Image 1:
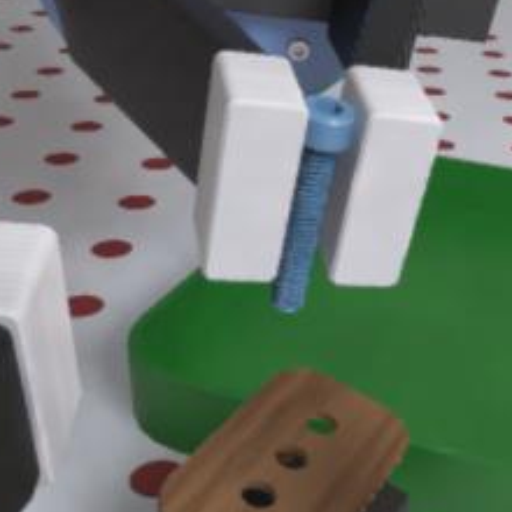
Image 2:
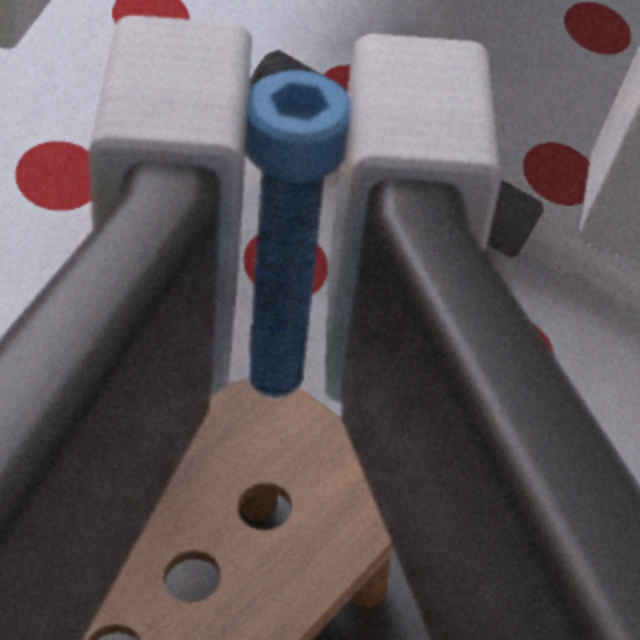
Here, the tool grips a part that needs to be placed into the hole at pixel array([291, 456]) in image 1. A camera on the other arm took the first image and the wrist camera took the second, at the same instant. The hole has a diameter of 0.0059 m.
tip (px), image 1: [286, 302]
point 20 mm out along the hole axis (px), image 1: [320, 368]
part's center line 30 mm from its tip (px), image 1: [325, 119]
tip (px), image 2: [275, 376]
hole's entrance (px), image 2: [192, 576]
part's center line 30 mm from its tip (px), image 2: [297, 118]
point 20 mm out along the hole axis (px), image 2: [183, 461]
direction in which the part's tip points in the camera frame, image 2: [-0.09, 0.74, 0.66]
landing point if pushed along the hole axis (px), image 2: [276, 576]
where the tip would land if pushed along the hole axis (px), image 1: [242, 456]

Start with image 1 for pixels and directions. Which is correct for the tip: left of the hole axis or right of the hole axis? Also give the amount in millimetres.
left, 8 mm

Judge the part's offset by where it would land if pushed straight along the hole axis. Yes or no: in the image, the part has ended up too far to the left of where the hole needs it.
Yes

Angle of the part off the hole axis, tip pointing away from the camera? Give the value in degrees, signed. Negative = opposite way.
1

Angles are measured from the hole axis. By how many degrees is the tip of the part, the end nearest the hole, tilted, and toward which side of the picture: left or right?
3° to the right

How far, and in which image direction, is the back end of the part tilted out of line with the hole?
3° to the left

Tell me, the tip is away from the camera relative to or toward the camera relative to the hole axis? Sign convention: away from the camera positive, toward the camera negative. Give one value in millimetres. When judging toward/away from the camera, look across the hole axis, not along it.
-3

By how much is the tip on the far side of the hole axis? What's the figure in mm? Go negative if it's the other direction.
-3

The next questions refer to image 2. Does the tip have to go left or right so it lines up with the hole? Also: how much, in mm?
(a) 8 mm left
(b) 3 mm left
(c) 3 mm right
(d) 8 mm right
a

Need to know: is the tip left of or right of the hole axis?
right
